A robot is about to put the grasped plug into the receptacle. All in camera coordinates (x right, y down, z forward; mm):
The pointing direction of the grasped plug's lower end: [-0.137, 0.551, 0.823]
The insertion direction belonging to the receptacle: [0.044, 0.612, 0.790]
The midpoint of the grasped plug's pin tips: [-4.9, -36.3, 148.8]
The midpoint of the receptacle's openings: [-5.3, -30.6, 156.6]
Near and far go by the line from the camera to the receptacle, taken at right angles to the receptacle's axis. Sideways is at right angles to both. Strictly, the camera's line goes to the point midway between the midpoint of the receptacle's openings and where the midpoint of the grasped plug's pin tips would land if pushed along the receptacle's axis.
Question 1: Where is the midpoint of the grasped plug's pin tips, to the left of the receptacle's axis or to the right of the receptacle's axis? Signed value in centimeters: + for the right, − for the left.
0.08

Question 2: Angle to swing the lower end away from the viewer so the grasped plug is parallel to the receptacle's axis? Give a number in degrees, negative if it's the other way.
-4.8

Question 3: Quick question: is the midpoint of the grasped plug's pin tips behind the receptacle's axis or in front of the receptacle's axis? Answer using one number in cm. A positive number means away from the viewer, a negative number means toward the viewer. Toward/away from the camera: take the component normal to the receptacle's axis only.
-0.04

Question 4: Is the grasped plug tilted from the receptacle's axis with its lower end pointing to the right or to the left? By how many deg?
10.1° left
